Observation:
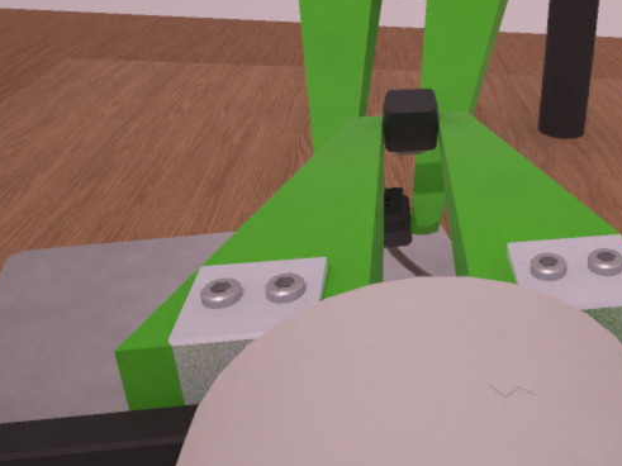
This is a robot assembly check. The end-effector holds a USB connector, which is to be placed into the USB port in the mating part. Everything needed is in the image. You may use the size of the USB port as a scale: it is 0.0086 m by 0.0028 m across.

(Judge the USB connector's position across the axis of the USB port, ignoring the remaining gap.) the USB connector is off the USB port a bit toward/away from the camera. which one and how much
away, 12.2 mm
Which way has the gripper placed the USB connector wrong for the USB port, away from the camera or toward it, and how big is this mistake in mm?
Away from the camera, 12.2 mm.
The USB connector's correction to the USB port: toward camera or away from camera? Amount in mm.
Toward camera, 12.2 mm.
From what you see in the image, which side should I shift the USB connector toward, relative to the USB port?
The left
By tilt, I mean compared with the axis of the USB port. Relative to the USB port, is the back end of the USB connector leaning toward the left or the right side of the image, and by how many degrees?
Toward the right side, 1.6 degrees
